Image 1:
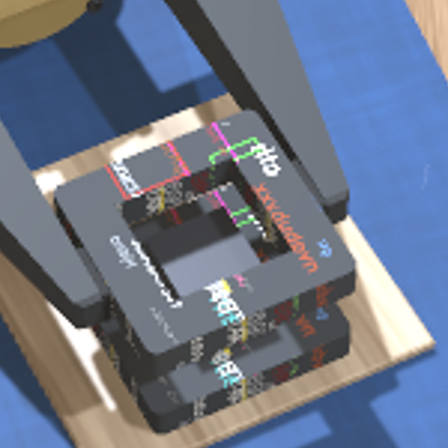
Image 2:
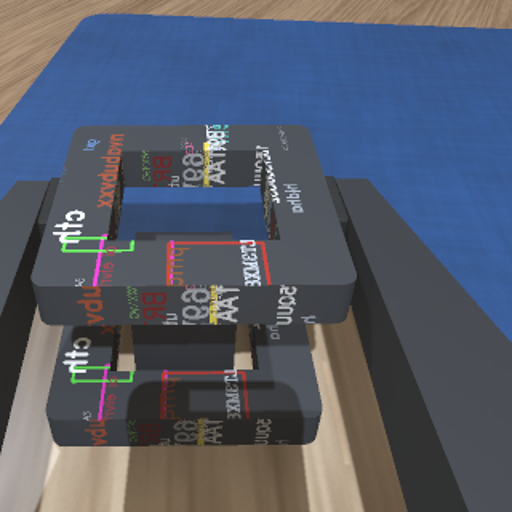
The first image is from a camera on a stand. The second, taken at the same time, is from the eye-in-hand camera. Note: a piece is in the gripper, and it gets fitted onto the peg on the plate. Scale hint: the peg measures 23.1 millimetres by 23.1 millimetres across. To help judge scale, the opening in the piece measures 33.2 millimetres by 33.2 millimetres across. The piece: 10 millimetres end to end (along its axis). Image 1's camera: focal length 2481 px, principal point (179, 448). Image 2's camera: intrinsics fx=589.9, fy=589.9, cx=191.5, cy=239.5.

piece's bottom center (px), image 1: (204, 252)
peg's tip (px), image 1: (204, 253)
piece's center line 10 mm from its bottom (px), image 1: (203, 228)
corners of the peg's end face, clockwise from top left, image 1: (144, 238), (224, 205), (265, 269), (184, 303)
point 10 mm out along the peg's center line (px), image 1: (204, 230)
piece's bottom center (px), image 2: (192, 228)
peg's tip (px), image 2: (183, 263)
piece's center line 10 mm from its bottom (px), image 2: (192, 192)
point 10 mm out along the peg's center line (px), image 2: (183, 229)
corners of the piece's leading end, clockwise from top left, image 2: (80, 160), (302, 159), (350, 324), (37, 326)
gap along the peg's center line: 6.8 mm
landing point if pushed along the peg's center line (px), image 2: (192, 252)
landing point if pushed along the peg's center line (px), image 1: (204, 268)

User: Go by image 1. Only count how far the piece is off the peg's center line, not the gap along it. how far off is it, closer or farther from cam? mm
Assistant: closer, 4.5 mm

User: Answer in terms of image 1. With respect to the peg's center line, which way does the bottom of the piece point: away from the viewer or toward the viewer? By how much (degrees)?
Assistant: 0 degrees

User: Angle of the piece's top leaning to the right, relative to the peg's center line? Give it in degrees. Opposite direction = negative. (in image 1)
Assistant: 0

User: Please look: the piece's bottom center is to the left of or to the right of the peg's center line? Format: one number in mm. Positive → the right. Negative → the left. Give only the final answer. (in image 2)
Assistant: 2.1
